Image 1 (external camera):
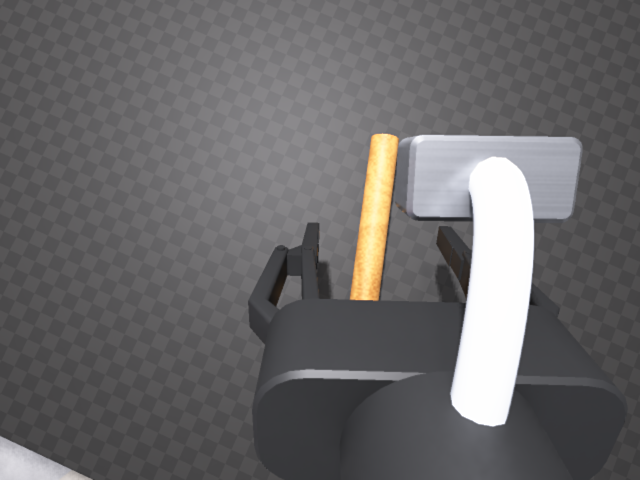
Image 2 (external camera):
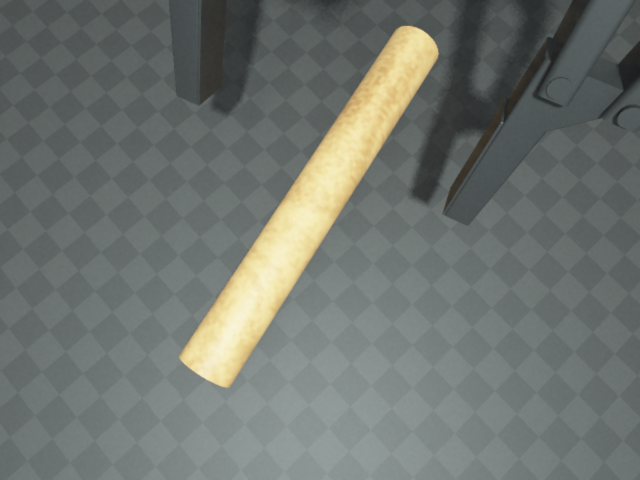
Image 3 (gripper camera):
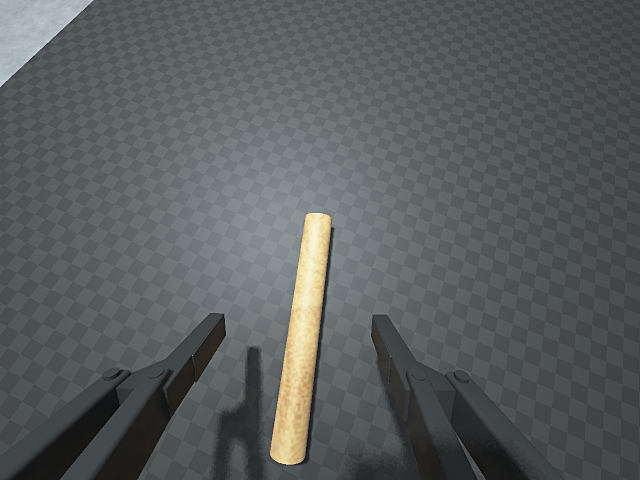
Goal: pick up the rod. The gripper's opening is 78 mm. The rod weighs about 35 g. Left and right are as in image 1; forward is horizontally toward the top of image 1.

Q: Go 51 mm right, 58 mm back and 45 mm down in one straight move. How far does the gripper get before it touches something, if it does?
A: About 61 mm
